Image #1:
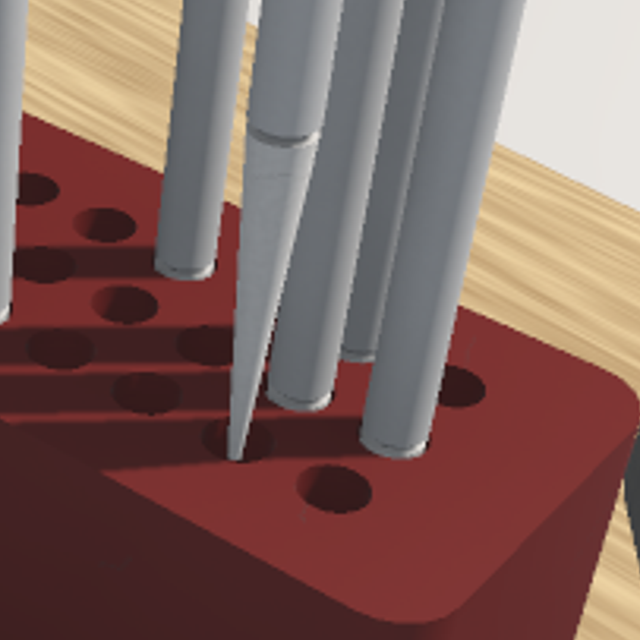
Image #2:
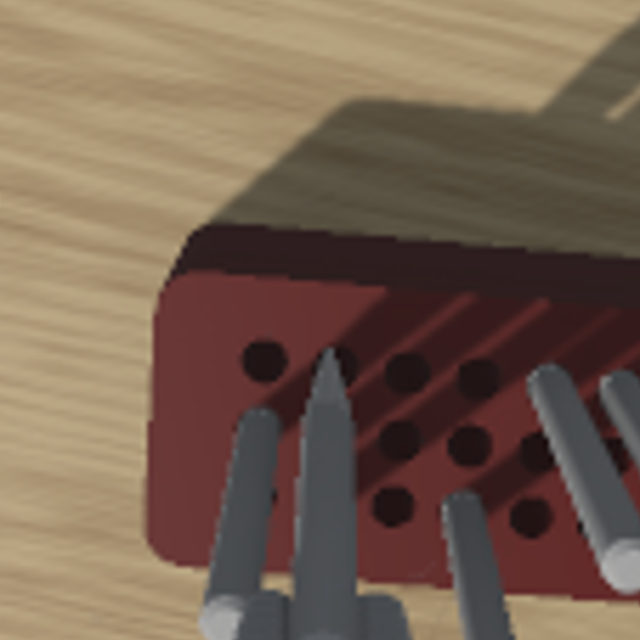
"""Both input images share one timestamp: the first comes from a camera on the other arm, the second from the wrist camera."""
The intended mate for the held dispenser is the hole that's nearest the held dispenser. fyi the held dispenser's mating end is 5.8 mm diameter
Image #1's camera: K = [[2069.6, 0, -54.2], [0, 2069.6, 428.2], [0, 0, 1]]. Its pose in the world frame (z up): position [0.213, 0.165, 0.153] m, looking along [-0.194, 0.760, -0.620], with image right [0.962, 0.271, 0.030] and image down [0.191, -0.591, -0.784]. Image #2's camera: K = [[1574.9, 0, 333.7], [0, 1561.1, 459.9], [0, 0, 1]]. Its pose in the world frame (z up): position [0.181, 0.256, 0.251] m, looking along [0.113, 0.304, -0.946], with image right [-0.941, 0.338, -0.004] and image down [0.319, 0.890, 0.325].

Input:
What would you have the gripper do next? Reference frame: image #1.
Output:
Move the held dispenser 2.6 mm further from the camera. Then guide it straight in.
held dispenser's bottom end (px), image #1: [234, 455]
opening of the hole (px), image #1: [237, 439]
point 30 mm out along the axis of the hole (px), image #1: [281, 147]
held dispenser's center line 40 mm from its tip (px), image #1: [294, 48]
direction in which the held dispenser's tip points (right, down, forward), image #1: [-0.03, 0.78, 0.62]
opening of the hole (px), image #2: [336, 367]
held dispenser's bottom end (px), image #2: [329, 351]
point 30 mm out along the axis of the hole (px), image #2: [335, 432]
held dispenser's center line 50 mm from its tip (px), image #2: [326, 468]
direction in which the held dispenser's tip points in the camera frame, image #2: [0.00, -0.33, 0.95]
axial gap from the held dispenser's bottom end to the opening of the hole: 0.2 mm
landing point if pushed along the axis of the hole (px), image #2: [329, 350]
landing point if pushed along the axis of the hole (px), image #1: [234, 457]
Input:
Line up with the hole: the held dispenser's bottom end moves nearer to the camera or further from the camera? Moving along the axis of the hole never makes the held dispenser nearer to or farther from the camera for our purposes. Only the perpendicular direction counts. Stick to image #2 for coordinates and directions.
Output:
further
